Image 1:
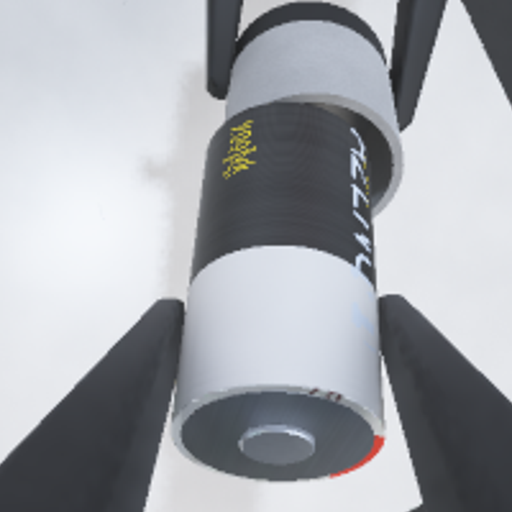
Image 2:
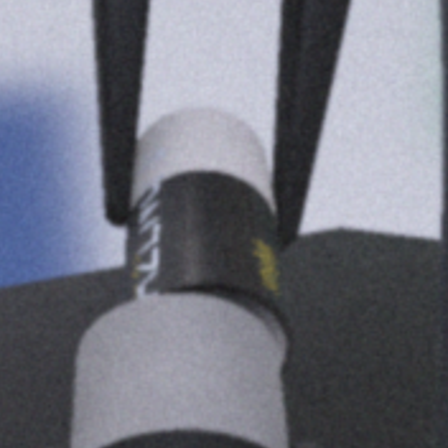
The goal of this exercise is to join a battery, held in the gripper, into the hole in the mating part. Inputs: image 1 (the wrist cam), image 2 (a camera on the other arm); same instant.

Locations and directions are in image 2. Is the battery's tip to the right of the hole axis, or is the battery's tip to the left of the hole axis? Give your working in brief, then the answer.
Tip at (207, 353), hole at (177, 364)
Gap along the axis ≈ 1.5 mm
Pushed straight in, it lands at (207, 359)
Its miss has a component of 30.1 px to the right
Scale that way ≈ 5.31 px/mm
Offset = 30.1 / 5.31 = 5.7 mm
=> right
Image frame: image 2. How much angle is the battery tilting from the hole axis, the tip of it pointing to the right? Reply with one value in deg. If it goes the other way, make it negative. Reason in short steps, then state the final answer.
Tip at (207, 353)
50 mm back along its center line: (199, 199)
If it were straight, that would be at (197, 182)
The difference has a component of 1.4 px to the right
At about 4.41 px/mm, that's 1.4 / 4.41 = 0.3 mm
Its back end leans asin(0.3 / 50) = 0° that way
=> 0
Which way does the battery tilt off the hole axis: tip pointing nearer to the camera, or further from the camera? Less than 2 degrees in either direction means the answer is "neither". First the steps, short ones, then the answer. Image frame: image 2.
Tip at (207, 353)
50 mm back along its center line: (199, 199)
If it were straight, that would be at (197, 182)
The difference has a component of 17.0 px further from the camera
At about 3.64 px/mm, that's 17.0 / 3.64 = 4.7 mm
Its back end leans asin(4.7 / 50) = 5° that way, so its tip points nearer to the camera
=> nearer
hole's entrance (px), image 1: (312, 171)
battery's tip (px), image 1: (287, 166)
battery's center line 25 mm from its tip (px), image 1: (284, 261)
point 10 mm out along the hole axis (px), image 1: (313, 203)
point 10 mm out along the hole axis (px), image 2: (176, 325)
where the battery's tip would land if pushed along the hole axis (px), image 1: (287, 161)
